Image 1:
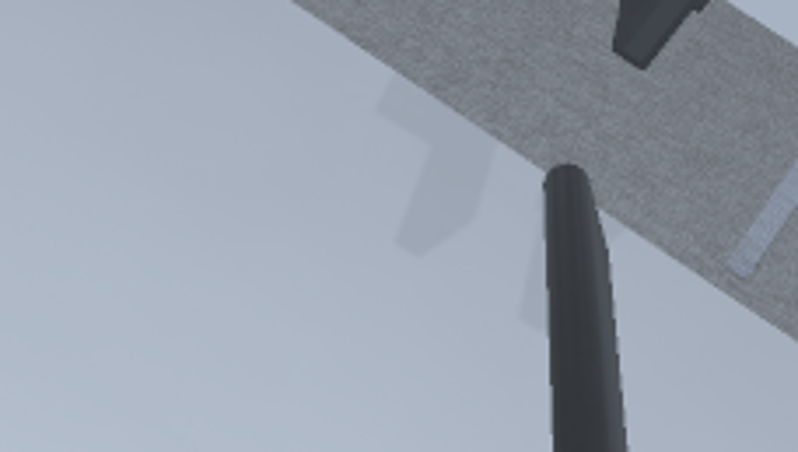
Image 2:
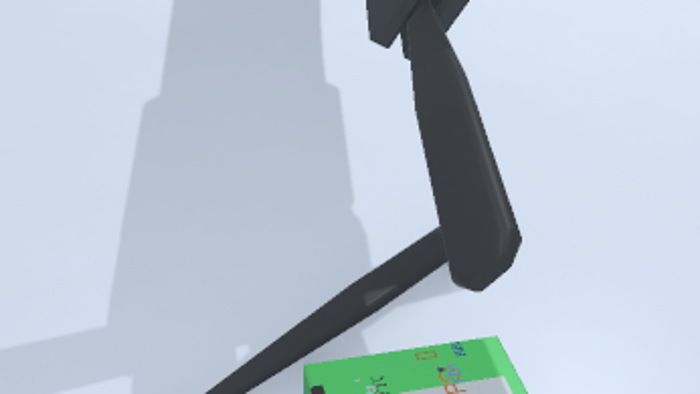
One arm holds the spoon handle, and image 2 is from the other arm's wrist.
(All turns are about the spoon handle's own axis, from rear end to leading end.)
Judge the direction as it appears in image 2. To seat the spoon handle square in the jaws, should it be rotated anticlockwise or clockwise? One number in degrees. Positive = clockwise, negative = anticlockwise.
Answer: -15
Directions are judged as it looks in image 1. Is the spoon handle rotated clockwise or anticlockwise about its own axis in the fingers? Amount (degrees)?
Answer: anticlockwise, 15 deg
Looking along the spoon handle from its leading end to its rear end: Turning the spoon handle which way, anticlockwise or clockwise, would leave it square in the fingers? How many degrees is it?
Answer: anticlockwise, 15 deg
